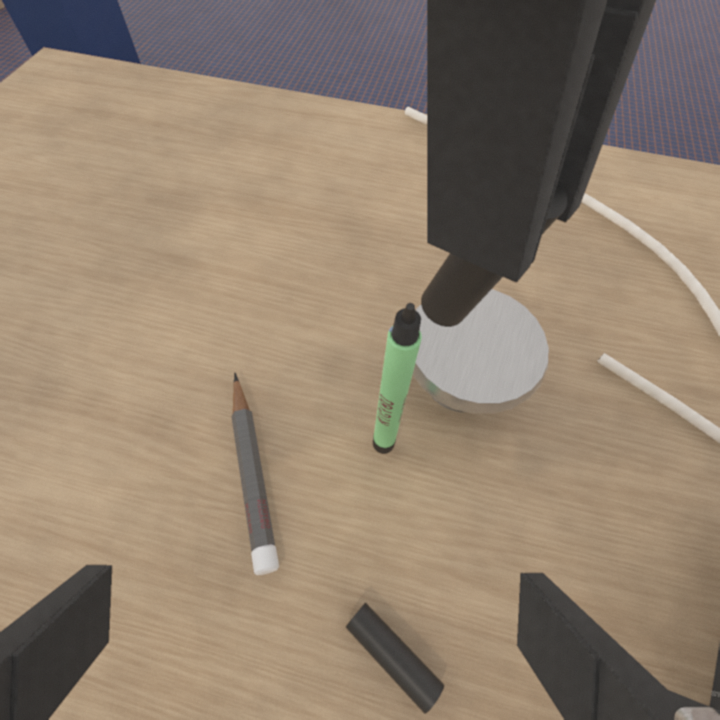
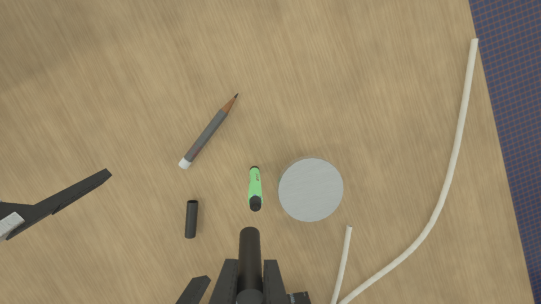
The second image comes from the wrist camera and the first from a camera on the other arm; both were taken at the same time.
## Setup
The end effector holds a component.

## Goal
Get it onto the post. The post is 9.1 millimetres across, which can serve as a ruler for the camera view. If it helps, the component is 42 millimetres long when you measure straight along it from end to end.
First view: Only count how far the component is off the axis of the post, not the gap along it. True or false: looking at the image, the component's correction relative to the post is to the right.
False
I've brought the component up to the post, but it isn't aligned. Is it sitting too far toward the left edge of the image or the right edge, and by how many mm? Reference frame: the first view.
The right edge, 8.8 mm
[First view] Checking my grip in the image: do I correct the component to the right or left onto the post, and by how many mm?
Left, 8.8 mm
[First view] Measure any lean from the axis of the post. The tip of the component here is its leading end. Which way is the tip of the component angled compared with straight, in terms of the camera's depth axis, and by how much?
Away from the camera, 4°
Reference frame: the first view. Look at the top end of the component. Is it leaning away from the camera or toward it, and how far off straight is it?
Toward the camera, 4 degrees
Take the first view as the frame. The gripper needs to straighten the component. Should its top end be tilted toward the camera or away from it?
away
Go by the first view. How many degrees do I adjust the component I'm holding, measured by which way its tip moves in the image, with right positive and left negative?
13°
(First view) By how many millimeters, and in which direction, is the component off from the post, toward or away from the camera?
7.5 mm toward the camera
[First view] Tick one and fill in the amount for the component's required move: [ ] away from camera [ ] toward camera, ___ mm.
Away from camera, 7.5 mm
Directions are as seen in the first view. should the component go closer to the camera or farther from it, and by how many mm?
farther from the camera, 7.5 mm
